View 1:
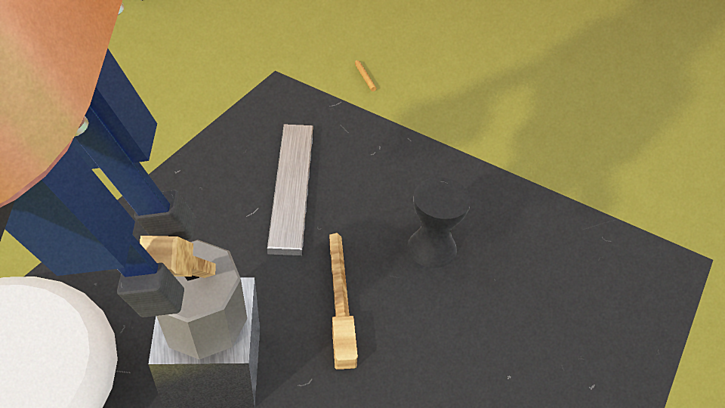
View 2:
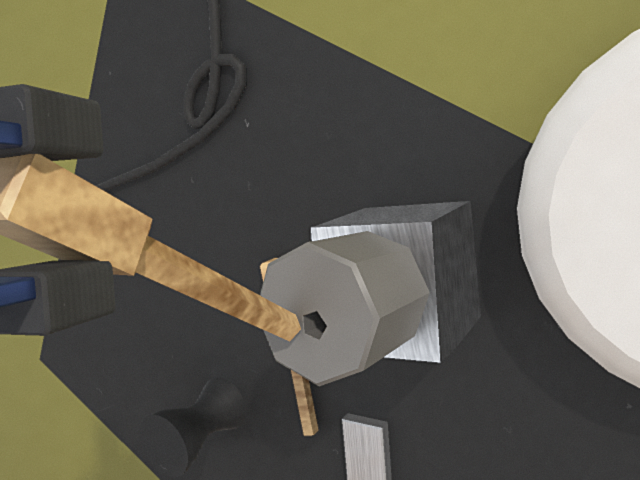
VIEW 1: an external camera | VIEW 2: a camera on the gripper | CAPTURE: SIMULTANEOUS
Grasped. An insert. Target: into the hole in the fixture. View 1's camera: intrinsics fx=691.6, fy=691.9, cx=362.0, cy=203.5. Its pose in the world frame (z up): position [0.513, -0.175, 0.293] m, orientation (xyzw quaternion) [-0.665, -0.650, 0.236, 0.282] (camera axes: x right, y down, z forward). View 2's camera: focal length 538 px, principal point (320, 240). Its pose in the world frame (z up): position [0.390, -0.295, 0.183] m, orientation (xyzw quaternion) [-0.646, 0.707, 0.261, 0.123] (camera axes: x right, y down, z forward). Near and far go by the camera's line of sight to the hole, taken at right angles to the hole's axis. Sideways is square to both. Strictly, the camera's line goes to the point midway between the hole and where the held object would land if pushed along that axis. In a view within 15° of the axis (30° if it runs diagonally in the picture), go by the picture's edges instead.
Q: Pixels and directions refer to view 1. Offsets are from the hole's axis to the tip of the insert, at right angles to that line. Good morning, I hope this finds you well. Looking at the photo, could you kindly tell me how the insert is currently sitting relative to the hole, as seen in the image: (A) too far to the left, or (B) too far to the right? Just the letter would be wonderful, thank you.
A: B

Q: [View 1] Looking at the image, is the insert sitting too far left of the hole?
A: No

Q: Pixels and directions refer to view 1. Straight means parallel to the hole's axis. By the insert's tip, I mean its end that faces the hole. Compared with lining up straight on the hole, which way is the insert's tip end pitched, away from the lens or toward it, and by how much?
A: Away from the lens, 27°

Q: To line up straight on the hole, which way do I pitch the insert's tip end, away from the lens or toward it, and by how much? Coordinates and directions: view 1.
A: Toward the lens, 27°

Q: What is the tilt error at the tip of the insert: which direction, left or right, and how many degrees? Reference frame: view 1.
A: Right, 10°

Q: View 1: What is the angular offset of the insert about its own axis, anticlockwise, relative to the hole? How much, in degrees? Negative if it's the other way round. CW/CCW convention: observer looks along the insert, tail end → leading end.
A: -2

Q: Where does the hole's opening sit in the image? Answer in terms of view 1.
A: (191, 272)

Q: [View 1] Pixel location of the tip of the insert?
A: (207, 269)

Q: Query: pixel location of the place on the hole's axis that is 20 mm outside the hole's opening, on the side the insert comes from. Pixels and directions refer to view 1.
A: (184, 244)

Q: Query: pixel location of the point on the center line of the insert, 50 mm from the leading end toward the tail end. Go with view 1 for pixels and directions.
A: (179, 260)

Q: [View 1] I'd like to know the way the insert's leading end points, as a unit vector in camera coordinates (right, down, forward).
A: [-0.04, 0.15, 0.99]

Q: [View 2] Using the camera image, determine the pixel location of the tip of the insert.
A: (289, 327)

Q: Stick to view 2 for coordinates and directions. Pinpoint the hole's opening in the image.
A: (313, 325)

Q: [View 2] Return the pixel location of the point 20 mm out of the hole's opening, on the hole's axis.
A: (264, 346)

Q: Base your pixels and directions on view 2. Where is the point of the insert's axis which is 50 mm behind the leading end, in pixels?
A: (143, 256)

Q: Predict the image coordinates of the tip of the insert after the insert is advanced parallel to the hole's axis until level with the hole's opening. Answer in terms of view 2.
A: (293, 326)

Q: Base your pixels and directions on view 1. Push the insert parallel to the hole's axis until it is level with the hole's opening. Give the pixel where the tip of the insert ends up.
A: (208, 271)
